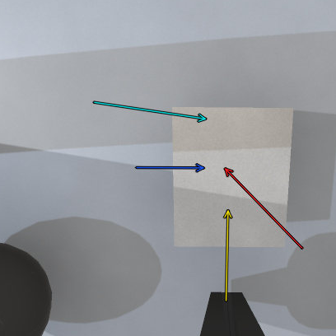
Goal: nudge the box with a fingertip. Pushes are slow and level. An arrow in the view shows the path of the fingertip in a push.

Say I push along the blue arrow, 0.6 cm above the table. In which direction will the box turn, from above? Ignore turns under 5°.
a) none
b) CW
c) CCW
a
